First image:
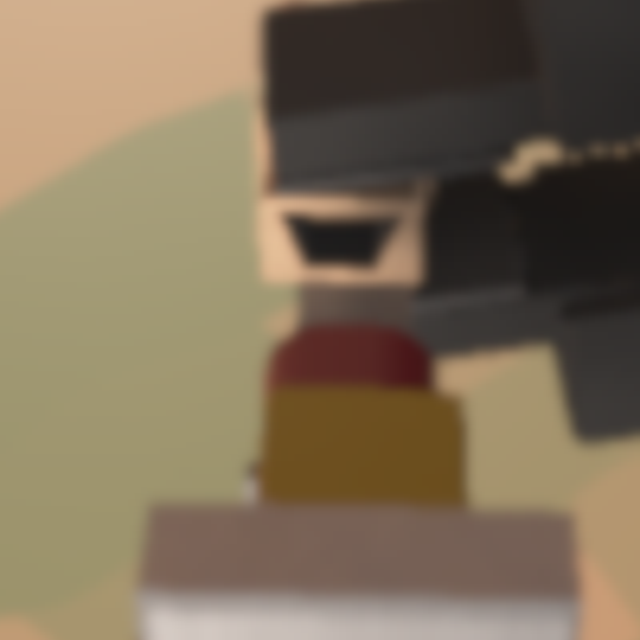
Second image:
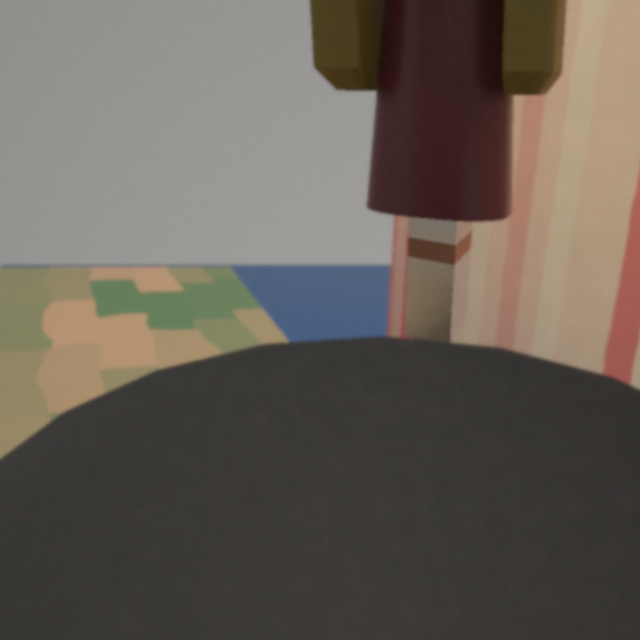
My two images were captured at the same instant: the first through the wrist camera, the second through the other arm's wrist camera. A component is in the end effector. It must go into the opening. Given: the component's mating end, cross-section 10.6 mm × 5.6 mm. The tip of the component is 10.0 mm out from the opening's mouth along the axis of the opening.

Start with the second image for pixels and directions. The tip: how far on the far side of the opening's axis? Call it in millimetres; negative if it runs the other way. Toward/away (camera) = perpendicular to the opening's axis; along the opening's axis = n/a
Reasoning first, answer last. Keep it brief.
The second image: tip at (434, 331), opening at (437, 404)
The first image: tip at (356, 304), opening at (340, 242)
Let g be the gap along the axis, d the offset away from the second image's camera, and s the offset to the right in the second image
s ≈ -0.4 mm
In the second image it looks 8.5 mm out along the axis: 0.93 g + 0.37 d = 8.5
In the first image it looks 2.0 mm across the axis (right is positive): -0.97 d - 0.25 s = 2.0
Solving: g = 9.9 mm, d = -2.0 mm
=> -2.0
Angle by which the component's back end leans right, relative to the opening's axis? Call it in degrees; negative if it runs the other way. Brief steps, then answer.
Tip at (434, 331)
30 mm back along its center line: (448, 47)
If it were straight, that would be at (436, 46)
The difference has a component of 12.6 px right
At about 9.87 px/mm, that's 12.6 / 9.87 = 1.3 mm
Its back end leans asin(1.3 / 30) = 2° that way, so its tip points left
=> 2
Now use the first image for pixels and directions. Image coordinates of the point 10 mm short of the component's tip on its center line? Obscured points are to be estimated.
(352, 367)
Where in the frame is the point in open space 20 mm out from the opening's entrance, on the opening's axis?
(330, 370)
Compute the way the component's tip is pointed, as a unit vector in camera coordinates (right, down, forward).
[0.02, -0.60, 0.80]
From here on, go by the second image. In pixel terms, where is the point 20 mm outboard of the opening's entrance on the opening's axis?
(439, 242)
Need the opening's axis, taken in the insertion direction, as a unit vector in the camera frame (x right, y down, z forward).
[-0.02, 0.92, 0.39]
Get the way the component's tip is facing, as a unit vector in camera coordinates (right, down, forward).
[-0.07, 0.92, 0.40]
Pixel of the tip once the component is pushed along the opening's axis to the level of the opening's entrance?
(434, 410)
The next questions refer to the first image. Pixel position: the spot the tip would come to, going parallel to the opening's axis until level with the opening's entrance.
(360, 243)
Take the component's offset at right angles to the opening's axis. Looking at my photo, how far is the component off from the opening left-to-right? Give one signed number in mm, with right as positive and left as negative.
+2.0 mm
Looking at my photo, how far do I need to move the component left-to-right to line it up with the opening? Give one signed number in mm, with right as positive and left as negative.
-2.0 mm
